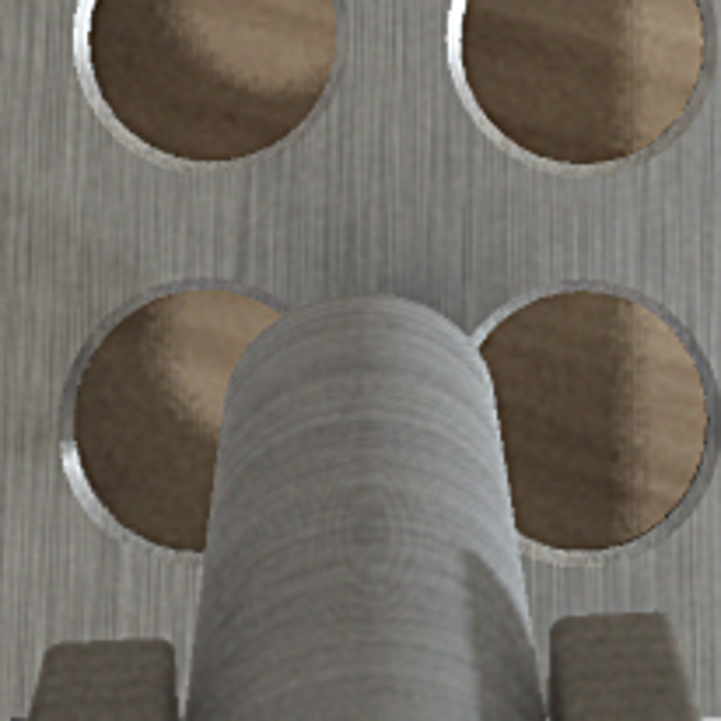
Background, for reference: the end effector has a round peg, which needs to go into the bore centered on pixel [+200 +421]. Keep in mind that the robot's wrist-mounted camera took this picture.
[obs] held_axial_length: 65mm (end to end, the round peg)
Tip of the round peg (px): (359, 413)
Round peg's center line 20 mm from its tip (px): (362, 540)
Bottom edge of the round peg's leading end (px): (358, 528)
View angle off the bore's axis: 14 deg
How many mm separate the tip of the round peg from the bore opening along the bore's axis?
Unclear from nearly end-on: probably 9 to 29 mm. A side view would settle it.
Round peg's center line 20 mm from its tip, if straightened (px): (352, 458)
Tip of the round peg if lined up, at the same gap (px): (174, 461)
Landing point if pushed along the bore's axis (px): (365, 378)
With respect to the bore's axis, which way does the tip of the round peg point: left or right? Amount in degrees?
3 deg left
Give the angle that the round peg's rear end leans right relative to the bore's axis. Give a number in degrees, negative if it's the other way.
+3
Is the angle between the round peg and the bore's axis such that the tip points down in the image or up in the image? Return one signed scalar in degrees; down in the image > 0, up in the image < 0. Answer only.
-23
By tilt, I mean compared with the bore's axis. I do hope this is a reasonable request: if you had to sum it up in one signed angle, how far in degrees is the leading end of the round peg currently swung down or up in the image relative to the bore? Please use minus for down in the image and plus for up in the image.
+23°
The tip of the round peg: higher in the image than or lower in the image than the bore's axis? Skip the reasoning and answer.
Higher
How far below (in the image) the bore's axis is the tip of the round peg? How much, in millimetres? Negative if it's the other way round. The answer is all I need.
-4.8
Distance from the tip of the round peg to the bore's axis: 20.2 mm
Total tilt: 23 deg
